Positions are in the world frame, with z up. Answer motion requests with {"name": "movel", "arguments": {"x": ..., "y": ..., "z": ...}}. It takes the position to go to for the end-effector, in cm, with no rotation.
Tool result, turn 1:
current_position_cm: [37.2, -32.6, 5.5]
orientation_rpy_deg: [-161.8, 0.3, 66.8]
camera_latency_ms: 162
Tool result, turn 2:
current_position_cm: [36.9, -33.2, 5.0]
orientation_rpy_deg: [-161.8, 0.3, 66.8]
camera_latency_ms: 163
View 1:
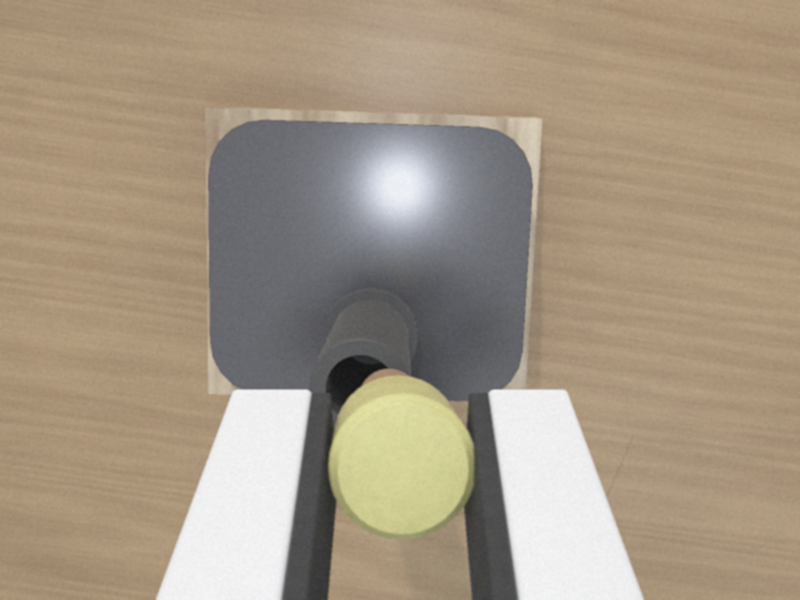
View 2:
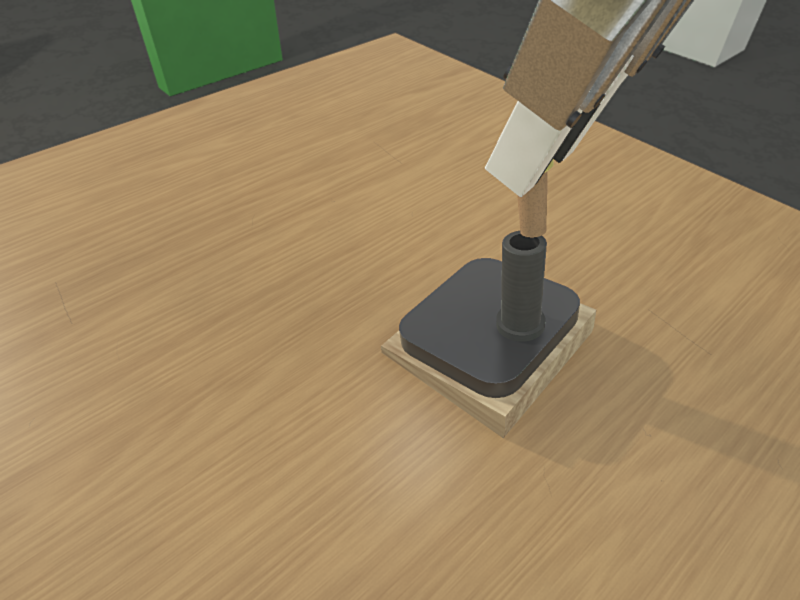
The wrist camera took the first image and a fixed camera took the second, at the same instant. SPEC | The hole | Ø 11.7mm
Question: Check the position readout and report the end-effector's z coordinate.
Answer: 5.0
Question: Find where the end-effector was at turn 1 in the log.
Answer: [37.2, -32.6, 5.5]
